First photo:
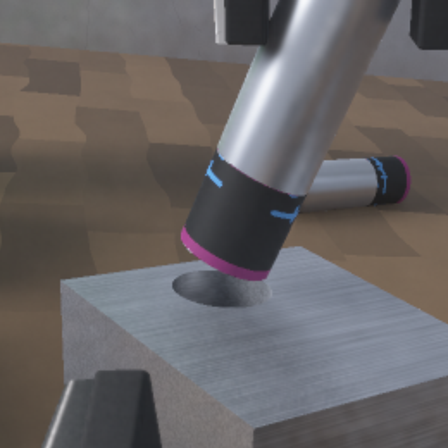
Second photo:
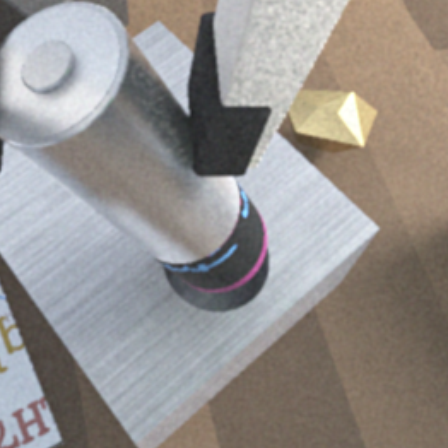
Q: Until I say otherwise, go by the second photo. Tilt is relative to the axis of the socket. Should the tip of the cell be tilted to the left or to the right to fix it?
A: The tip should be tilted to the left.
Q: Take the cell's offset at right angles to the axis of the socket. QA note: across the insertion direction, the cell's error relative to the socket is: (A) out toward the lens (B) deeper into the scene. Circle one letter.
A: B
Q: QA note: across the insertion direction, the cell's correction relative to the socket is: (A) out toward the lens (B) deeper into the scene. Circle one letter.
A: A
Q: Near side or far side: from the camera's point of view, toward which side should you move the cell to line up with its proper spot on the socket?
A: Near side
